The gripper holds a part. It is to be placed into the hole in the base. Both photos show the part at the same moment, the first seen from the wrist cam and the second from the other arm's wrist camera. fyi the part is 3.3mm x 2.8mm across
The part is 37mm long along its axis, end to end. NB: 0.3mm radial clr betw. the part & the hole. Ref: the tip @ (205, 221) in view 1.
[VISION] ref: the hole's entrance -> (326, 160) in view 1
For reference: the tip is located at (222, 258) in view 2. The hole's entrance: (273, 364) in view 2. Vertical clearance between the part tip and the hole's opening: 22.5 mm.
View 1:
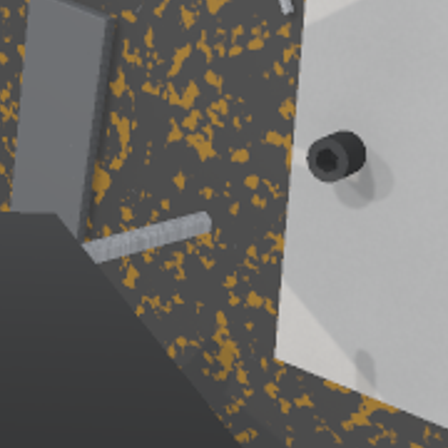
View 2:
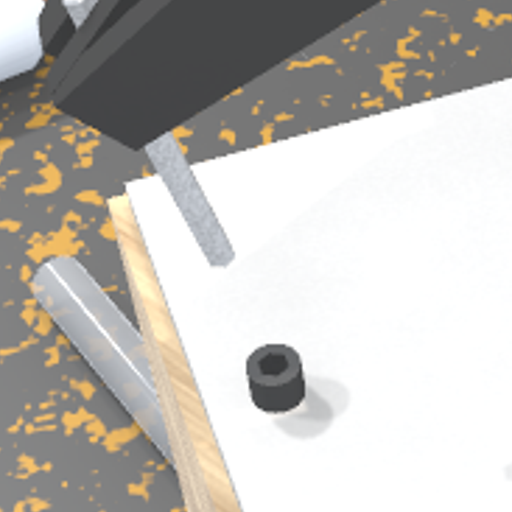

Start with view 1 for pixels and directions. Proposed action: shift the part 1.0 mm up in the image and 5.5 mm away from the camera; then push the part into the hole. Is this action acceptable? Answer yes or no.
No. That move goes the wrong way. Swing the part's tail end 7° down in the image and 11° toward the camera, pivoting on its tip. Turn it 5° counterclockwise, as seen from its tail end. Move the part 1.0 mm up in the image and 5.5 mm toward the camera. Then guide it straight in.
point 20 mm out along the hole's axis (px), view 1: (243, 196)
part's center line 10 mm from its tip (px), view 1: (144, 238)
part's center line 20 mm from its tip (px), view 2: (150, 125)
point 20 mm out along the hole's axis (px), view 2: (251, 240)
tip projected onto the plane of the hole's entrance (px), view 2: (249, 397)
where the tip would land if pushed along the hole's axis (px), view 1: (300, 180)
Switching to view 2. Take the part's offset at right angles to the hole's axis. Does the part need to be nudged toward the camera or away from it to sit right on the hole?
Away from it
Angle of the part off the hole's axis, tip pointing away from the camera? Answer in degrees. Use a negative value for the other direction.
2
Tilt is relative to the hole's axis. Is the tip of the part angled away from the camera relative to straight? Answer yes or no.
yes
